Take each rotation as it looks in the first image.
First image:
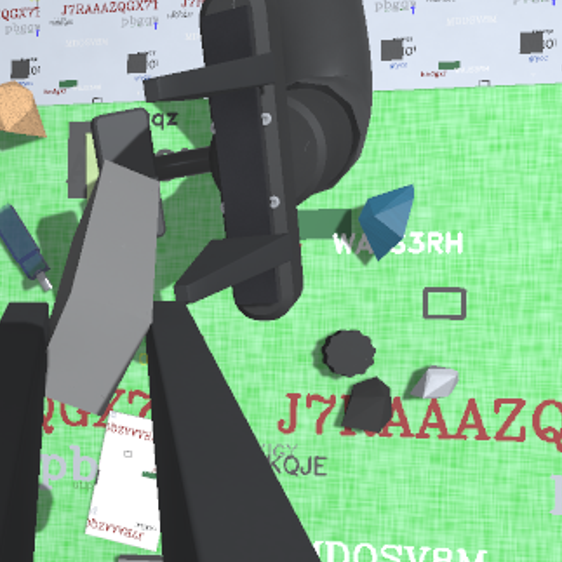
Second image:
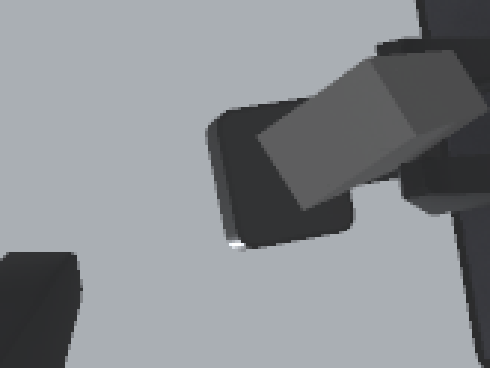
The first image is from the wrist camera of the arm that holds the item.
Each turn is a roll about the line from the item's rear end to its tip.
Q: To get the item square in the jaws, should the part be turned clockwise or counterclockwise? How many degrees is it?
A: 21 deg counterclockwise
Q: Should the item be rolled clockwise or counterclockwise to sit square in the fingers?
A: counterclockwise
